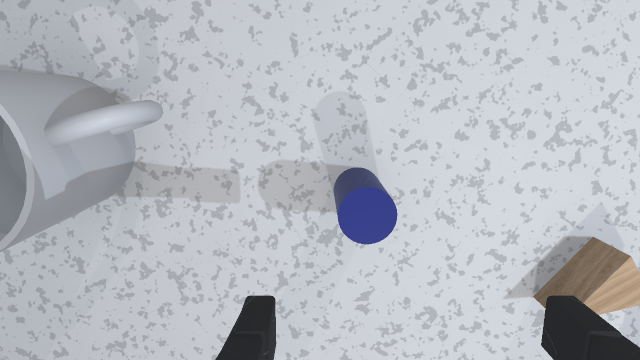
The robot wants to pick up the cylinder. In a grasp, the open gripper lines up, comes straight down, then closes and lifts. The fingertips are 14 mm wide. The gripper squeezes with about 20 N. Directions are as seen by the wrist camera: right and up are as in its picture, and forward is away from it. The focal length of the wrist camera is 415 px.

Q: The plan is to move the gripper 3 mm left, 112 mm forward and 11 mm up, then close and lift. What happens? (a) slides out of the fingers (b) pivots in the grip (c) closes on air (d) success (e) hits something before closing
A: a

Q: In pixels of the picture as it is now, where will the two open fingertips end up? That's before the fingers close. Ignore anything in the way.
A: [292, 233] and [430, 233]

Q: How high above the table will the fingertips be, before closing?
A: 28 mm

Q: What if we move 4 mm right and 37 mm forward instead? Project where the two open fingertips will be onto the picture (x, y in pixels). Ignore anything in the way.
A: [296, 287] and [499, 287]

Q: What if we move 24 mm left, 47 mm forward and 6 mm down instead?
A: [228, 296] and [420, 296]

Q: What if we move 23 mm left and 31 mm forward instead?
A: [220, 290] and [432, 290]
